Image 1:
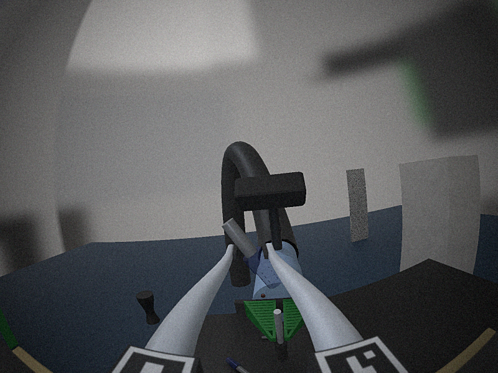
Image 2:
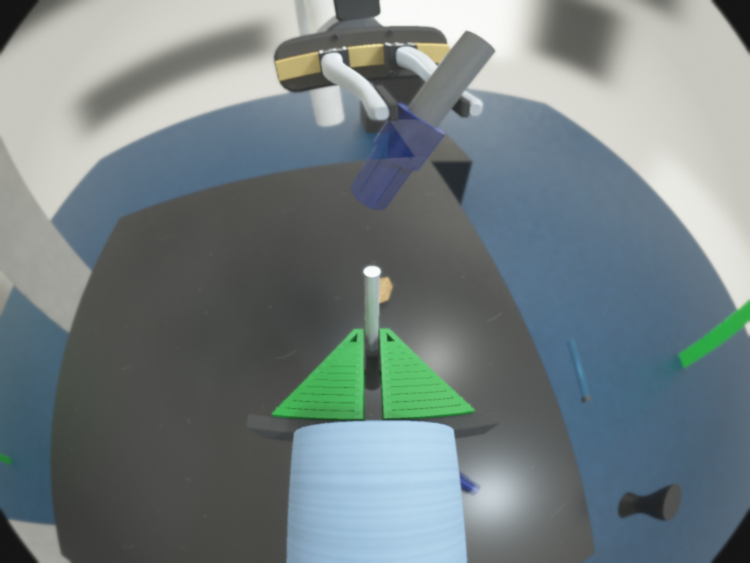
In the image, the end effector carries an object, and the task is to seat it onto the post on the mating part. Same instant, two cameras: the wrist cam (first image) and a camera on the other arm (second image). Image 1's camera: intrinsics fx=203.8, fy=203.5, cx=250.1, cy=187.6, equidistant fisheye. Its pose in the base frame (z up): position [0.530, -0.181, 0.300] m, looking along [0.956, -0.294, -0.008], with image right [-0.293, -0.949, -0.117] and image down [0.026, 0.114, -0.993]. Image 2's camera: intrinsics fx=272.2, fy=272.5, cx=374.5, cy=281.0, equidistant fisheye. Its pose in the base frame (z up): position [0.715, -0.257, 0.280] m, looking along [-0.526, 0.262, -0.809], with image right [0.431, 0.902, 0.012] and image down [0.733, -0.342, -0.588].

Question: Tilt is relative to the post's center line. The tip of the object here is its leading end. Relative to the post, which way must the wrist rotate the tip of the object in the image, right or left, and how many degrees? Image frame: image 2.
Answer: Right, 29.0 degrees
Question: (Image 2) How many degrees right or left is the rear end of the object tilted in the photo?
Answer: 29.0° right.
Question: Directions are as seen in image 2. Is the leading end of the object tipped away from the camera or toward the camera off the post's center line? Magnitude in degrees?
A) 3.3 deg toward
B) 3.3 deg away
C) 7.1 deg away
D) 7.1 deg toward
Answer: C
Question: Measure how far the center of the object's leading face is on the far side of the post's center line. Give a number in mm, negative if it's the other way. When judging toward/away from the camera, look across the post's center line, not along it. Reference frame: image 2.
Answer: -1.8
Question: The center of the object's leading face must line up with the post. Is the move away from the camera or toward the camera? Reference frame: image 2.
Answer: Away
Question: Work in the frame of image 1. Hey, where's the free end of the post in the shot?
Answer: (277, 311)
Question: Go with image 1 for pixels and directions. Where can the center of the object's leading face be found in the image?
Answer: (275, 282)
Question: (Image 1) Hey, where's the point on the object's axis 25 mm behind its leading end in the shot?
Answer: (255, 257)
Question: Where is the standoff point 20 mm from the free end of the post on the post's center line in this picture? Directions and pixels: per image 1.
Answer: (275, 294)
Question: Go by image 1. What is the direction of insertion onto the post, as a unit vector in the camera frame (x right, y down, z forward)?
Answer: [0.15, 0.96, 0.24]
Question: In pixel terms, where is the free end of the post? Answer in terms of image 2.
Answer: (372, 271)
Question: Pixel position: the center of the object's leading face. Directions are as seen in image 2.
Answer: (368, 196)
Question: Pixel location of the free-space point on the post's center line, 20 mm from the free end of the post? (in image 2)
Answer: (372, 223)
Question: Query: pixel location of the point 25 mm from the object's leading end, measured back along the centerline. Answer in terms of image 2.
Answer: (414, 129)
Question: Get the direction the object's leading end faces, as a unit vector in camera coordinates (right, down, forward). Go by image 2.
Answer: [-0.50, 0.59, 0.64]
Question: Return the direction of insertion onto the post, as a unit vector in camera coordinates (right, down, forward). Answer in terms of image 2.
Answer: [-0.01, 0.76, 0.65]
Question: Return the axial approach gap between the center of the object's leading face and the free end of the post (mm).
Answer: 30.4 mm
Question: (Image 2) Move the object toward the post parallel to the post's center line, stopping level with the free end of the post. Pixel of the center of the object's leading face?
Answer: (368, 274)
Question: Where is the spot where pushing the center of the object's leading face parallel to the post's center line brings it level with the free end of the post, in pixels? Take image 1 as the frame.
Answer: (278, 309)
